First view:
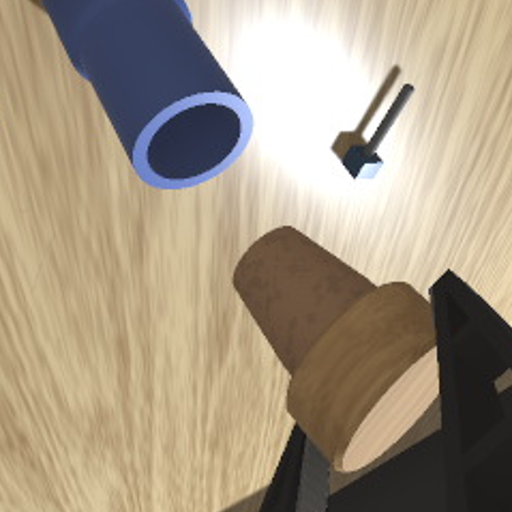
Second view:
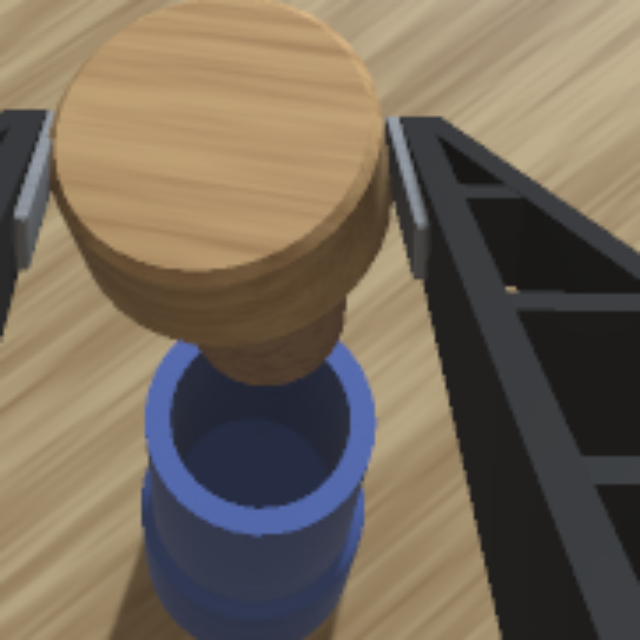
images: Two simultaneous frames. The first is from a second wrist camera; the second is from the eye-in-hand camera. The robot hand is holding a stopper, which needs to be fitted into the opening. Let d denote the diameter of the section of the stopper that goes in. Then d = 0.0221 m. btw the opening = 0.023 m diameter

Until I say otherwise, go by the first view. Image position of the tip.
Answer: (266,259)

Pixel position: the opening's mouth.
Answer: (195,142)

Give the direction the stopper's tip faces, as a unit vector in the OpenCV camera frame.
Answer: [-0.66, -0.53, 0.54]

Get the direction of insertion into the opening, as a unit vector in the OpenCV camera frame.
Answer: [-0.51, -0.64, 0.57]

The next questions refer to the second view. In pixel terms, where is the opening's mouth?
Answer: (260,417)

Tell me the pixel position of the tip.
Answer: (269,314)

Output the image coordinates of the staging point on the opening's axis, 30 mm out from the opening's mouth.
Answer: (267,335)

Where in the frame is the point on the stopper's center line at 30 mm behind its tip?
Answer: (225,175)

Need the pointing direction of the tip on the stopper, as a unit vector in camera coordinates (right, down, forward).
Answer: [0.17, 0.58, 0.80]

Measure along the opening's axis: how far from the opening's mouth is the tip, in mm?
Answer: 35.3 mm

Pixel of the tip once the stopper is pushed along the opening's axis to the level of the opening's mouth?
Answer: (260,413)

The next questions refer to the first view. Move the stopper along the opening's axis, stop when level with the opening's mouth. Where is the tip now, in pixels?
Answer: (197,143)

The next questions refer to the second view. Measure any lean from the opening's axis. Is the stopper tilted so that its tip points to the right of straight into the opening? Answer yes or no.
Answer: yes

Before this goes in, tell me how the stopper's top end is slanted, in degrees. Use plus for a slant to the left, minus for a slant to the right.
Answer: +10°

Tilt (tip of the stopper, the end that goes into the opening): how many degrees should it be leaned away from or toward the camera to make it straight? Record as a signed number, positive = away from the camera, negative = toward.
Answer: 4°

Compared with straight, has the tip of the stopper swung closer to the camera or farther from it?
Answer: closer
